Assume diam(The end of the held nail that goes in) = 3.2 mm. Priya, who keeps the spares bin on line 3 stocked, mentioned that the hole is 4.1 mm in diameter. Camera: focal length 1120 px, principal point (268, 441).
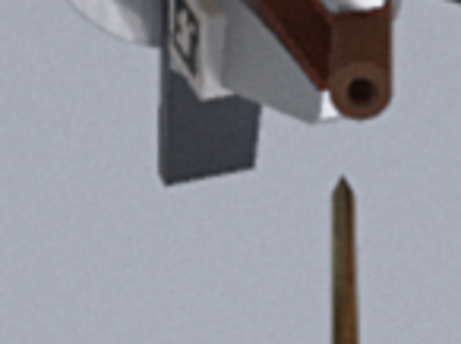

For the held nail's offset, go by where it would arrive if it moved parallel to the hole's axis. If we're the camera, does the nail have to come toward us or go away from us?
away from us

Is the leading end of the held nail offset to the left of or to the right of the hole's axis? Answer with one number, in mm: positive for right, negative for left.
-2

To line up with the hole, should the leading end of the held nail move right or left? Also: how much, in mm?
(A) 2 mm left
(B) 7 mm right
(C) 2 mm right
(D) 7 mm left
C

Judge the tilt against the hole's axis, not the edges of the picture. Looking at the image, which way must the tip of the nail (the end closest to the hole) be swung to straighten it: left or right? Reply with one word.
right

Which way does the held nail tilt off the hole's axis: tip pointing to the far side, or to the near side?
Far side

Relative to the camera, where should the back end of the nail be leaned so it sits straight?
Away from the camera
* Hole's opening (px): (360, 92)
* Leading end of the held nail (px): (342, 177)
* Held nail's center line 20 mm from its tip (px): (344, 271)
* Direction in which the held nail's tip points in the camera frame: [0.04, -0.70, 0.71]
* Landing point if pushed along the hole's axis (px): (346, 78)
